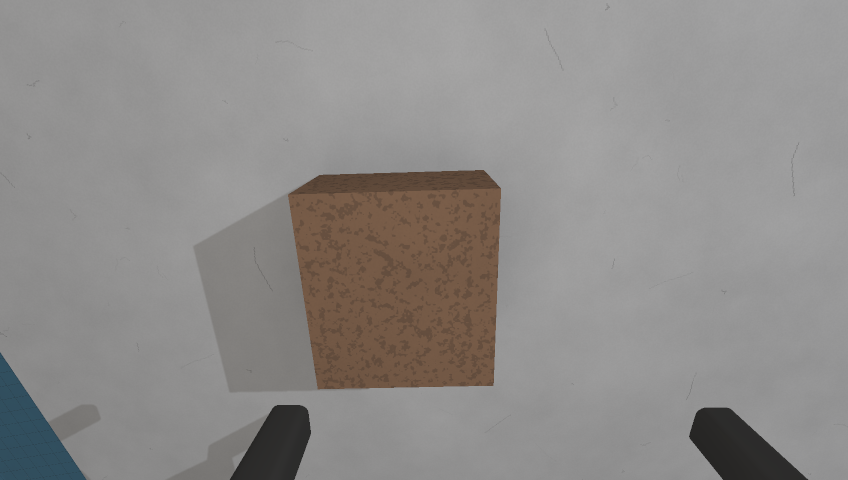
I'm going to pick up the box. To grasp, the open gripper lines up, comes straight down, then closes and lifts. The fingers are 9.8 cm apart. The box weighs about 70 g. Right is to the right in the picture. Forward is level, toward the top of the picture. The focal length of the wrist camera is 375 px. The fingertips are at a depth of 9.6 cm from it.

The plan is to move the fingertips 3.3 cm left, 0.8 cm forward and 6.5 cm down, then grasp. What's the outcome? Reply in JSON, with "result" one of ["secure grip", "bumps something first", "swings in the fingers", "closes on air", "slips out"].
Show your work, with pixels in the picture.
Open fingertips: [274, 284] and [512, 285]
Their height above the table: 3.5 cm
Way in: clear.
The fingers overlap it by 0.7 cm from their tips.
Width at the pads: 7.6 cm
Once gripped, the pads press on it head-on.
Weight: about 70 g
Center of mass: [403, 276], 0.3 cm horizontally from the middle of where it's gripped
The pads can hold that.
Answer: {"result": "secure grip"}
